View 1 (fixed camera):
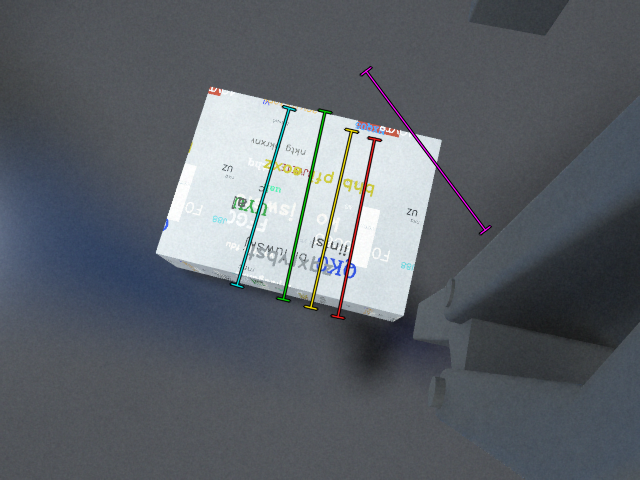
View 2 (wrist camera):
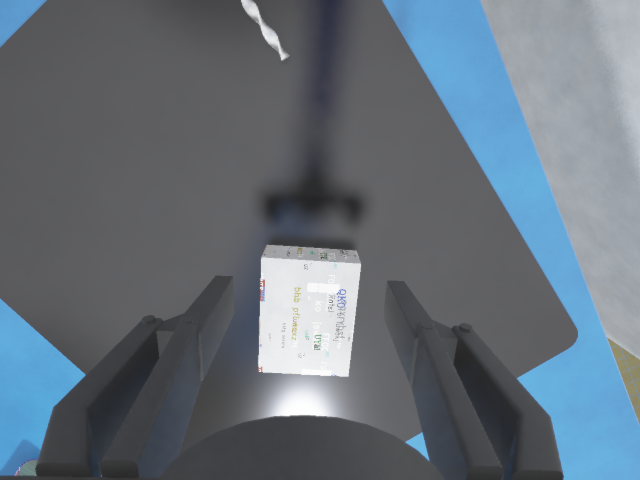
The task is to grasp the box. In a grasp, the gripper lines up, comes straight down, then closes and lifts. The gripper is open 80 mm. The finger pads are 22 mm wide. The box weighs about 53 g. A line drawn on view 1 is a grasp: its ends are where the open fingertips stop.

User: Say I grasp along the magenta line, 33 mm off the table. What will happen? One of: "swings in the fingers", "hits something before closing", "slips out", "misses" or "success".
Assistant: misses
